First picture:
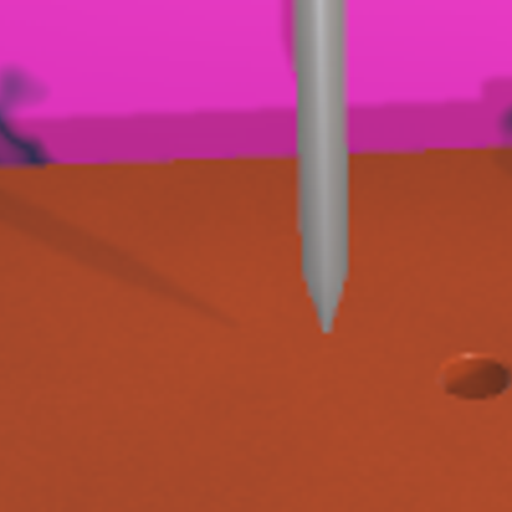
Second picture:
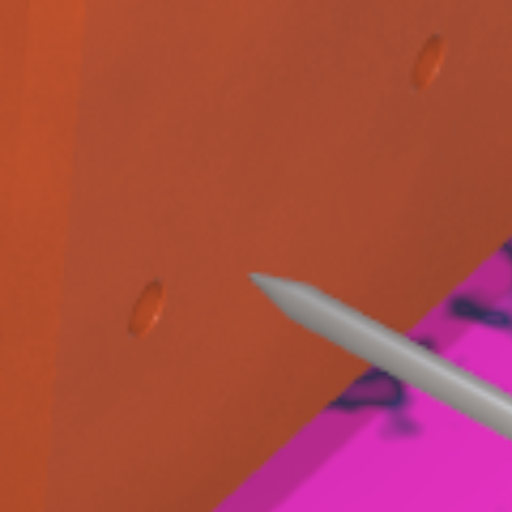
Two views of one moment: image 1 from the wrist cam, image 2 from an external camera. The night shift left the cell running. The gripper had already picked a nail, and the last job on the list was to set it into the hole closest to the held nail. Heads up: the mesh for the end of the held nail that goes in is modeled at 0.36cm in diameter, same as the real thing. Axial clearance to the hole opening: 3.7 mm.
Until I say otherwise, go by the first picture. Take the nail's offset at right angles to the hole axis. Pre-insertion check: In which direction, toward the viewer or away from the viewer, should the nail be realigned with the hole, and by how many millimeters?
Toward the viewer, 1.0 mm
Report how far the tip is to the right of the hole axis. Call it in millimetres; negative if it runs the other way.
-11.7
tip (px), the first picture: (326, 330)
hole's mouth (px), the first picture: (475, 375)
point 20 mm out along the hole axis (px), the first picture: (480, 137)
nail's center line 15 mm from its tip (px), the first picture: (322, 144)
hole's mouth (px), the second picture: (147, 309)
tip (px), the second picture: (250, 274)
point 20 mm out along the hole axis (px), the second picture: (332, 396)
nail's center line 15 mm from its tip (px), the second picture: (385, 348)
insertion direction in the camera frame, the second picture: [-0.79, -0.41, 0.45]
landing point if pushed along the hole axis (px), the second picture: (217, 259)
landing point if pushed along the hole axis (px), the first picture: (328, 371)
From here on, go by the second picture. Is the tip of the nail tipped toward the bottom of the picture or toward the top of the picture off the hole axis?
up
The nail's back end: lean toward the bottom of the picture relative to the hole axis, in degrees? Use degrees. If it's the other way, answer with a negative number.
4
